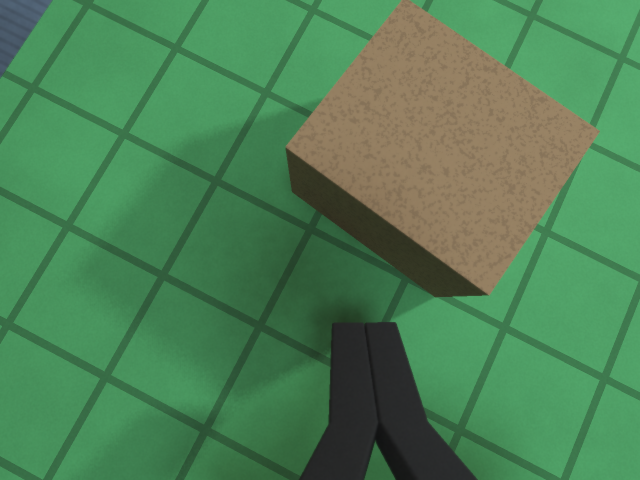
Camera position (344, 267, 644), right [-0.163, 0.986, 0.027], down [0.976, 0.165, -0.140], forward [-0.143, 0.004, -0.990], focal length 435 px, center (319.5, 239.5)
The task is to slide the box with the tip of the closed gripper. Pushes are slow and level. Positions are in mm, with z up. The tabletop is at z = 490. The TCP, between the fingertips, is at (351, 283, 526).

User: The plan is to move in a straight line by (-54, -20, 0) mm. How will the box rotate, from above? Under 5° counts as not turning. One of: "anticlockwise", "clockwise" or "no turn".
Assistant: clockwise

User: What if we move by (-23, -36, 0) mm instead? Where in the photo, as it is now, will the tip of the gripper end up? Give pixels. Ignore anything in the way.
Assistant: (247, 229)

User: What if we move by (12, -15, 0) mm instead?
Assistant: (298, 372)

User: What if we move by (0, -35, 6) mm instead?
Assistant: (229, 313)

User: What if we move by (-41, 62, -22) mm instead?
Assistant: (560, 234)

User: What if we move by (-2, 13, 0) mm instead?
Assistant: (411, 334)
